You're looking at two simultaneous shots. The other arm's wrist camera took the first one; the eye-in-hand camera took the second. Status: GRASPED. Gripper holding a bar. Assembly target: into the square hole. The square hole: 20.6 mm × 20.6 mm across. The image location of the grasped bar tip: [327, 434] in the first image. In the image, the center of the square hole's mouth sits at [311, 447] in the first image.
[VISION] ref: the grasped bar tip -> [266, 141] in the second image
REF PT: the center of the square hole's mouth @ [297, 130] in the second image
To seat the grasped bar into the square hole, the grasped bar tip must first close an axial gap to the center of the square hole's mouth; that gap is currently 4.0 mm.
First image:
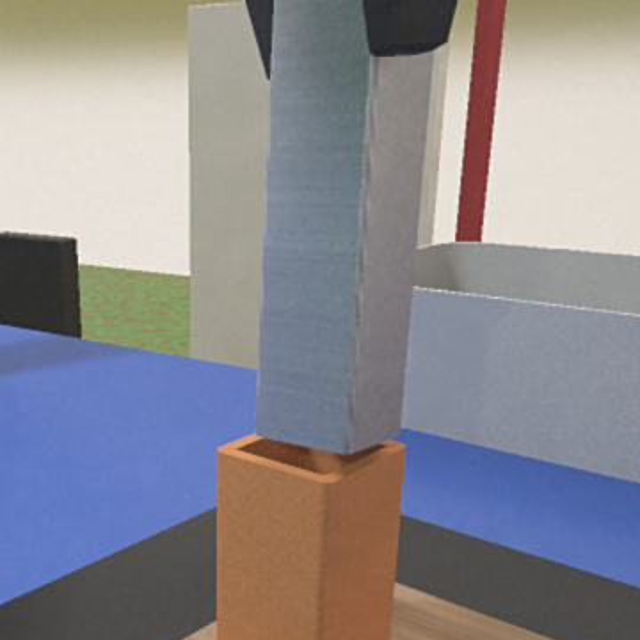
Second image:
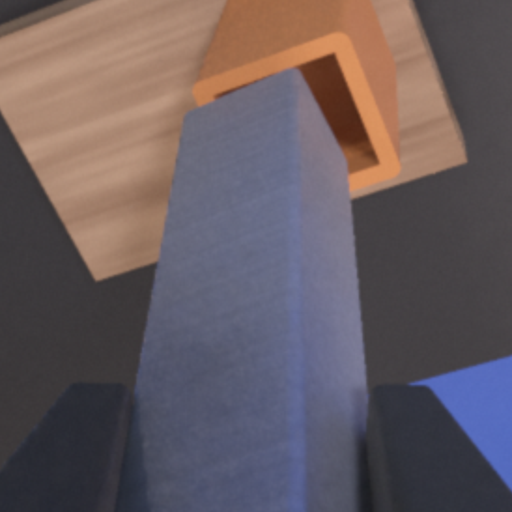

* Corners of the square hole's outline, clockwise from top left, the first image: [234, 449], [299, 423], [388, 445], [324, 475]
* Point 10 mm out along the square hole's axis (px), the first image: [313, 397]
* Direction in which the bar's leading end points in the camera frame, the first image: [-0.01, 0.96, 0.29]
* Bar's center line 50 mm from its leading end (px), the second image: [258, 350]
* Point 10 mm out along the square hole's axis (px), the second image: [293, 158]
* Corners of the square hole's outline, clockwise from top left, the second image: [212, 95], [334, 51], [380, 164], [263, 202]
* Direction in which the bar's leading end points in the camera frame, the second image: [0.01, -0.52, 0.86]
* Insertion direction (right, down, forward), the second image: [0.08, -0.46, 0.89]
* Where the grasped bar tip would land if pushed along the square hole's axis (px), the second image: [268, 131]
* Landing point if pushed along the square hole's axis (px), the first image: [326, 454]

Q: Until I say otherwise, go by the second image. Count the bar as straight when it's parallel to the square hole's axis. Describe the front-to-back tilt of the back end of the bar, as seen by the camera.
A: Leaning away from the camera

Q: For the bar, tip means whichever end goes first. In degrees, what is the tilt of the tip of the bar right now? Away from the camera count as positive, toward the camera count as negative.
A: -3°

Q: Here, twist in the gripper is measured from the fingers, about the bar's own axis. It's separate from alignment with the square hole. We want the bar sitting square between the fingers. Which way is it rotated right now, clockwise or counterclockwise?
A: Right now it's rotated counterclockwise, by 27°.

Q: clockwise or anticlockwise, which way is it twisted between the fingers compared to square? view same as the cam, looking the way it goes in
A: anticlockwise

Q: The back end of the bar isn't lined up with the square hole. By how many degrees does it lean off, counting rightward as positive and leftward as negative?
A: +4°

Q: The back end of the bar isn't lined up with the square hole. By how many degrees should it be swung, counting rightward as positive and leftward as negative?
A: -4°

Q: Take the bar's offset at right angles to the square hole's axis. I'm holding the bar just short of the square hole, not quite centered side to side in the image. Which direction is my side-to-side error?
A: Leftward.

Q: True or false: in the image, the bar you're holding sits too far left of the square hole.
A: True

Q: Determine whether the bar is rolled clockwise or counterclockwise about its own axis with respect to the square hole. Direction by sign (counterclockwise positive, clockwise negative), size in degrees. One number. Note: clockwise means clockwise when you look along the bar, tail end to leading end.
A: 3

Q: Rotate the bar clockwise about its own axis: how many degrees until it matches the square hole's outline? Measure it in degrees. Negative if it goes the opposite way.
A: 3

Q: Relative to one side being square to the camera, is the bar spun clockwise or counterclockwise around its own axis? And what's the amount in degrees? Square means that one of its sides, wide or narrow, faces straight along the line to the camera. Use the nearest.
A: Counterclockwise, 28°

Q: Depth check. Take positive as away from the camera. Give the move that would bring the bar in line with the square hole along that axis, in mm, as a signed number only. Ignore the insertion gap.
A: -1.0

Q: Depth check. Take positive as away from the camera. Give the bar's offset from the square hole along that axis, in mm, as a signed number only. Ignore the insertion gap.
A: +1.0
